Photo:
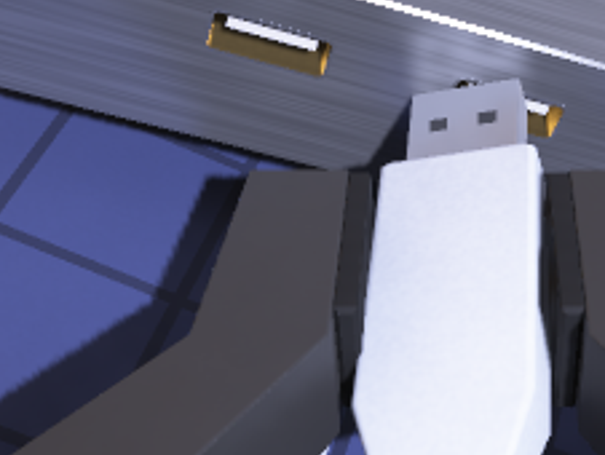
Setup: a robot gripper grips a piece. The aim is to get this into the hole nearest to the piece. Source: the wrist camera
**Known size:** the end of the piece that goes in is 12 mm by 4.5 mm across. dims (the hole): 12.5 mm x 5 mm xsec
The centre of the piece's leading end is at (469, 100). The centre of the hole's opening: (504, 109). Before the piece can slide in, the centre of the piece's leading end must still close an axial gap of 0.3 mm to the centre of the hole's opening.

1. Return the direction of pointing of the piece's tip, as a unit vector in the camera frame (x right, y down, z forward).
[0.04, -0.75, 0.65]

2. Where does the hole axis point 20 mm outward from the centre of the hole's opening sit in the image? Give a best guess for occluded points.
(506, 246)

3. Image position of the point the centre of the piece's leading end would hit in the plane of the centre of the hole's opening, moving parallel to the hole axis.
(469, 98)

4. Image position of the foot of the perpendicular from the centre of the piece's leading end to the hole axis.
(505, 111)

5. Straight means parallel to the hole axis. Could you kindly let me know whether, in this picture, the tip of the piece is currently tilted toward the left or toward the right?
The tip is tilted toward the right.

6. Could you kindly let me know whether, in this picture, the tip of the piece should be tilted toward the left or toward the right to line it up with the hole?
The tip should be tilted toward the left.

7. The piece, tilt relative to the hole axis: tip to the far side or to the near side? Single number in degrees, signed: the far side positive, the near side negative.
0.3

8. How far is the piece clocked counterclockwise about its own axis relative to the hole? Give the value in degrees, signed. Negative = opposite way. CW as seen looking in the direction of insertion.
33.5

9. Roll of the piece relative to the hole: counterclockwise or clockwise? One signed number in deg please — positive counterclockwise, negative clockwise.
33.5

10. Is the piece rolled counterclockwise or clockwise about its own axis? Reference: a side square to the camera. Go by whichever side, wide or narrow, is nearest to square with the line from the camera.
Counterclockwise

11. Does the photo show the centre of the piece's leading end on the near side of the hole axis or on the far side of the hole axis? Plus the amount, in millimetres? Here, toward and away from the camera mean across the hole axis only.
1.7 mm to the near side

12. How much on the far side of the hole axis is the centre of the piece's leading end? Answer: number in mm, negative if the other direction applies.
-1.7

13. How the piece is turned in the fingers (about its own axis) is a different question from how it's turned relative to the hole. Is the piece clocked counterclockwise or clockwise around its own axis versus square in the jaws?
Counterclockwise
